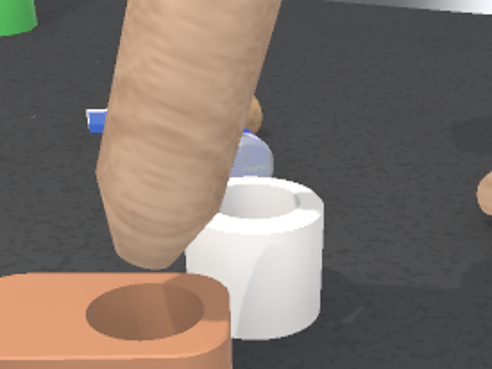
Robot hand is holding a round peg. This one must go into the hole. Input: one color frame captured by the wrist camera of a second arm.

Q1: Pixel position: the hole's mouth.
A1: (145, 310)

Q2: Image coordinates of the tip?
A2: (144, 253)

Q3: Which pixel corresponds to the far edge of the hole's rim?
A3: (143, 283)

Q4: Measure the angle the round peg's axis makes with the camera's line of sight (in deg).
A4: 62

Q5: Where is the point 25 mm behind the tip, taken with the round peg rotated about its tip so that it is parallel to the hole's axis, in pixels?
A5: (131, 138)

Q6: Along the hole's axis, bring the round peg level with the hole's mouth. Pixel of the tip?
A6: (149, 301)

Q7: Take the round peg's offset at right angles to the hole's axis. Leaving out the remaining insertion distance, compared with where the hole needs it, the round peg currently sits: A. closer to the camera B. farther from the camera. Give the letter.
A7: B

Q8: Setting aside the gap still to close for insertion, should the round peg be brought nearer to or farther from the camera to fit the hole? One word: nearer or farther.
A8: nearer

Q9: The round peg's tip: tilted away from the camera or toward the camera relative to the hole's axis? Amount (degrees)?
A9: 4 deg away

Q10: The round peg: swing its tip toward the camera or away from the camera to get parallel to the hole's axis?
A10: toward

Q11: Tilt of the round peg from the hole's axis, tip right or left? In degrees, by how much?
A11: 17 deg left

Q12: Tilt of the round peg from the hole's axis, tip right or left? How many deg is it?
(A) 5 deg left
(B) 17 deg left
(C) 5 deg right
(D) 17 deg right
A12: B

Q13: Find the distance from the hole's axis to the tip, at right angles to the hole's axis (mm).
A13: 4.2
